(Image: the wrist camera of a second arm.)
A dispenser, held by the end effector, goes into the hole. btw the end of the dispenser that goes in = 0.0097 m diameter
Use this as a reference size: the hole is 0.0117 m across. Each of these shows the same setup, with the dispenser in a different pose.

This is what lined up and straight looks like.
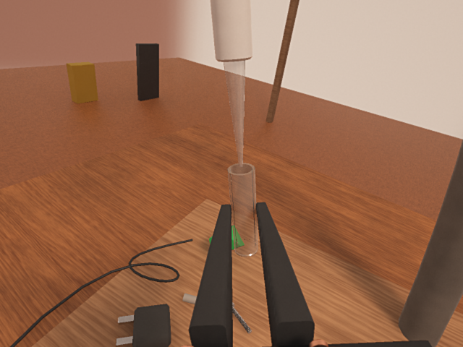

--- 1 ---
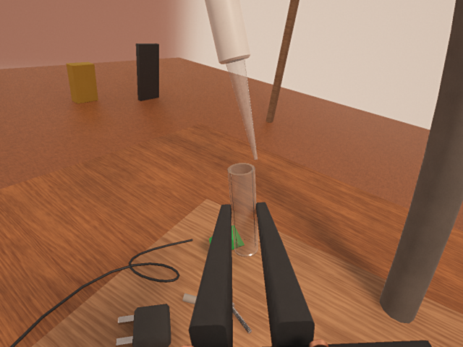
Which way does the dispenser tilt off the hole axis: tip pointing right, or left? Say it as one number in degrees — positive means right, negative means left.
9
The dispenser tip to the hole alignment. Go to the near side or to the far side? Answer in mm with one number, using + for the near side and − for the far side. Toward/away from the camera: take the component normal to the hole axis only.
10

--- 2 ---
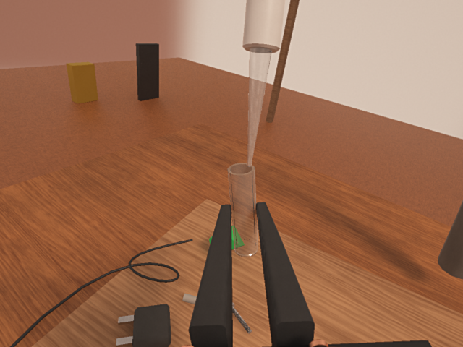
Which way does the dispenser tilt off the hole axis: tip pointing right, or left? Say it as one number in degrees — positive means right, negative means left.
-9
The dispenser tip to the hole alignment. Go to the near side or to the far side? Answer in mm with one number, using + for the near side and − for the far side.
-11

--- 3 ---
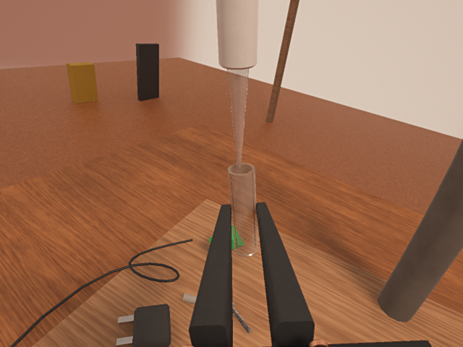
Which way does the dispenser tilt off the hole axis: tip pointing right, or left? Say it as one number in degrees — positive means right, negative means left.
-3
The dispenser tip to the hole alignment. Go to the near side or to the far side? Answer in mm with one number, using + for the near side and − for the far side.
2

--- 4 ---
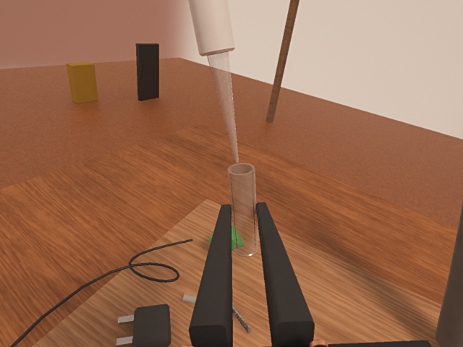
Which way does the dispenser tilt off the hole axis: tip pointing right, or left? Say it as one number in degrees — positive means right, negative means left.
6
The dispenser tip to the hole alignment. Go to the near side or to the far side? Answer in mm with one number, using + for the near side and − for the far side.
-2

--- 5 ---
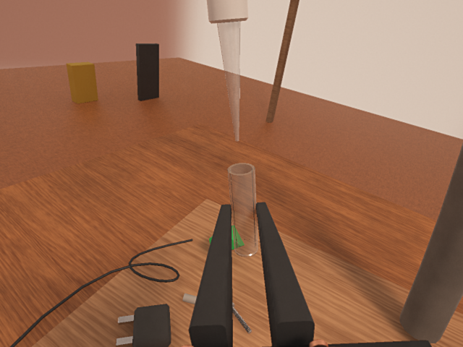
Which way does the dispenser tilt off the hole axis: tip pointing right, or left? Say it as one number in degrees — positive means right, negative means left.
0
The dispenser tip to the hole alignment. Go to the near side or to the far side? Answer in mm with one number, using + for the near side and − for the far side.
-1

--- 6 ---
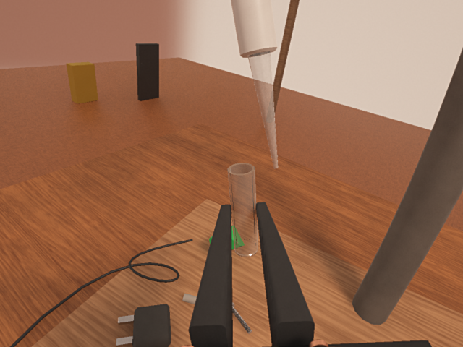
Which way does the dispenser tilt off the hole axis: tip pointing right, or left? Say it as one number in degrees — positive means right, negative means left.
7
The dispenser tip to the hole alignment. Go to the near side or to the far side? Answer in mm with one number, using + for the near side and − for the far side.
-10

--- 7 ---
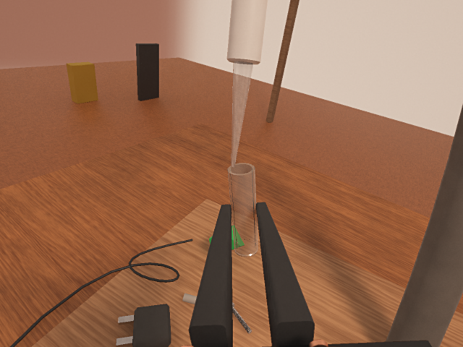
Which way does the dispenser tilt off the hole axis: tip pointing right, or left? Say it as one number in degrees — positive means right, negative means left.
-10
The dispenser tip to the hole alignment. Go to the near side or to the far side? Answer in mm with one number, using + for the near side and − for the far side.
3
